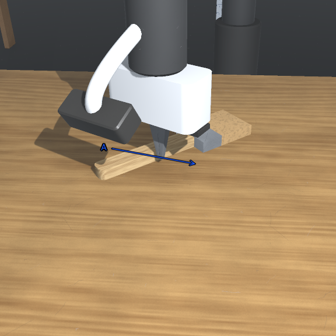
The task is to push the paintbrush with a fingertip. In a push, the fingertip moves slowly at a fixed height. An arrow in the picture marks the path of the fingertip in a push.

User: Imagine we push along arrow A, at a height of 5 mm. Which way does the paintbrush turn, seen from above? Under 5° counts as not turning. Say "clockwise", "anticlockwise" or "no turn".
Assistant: anticlockwise
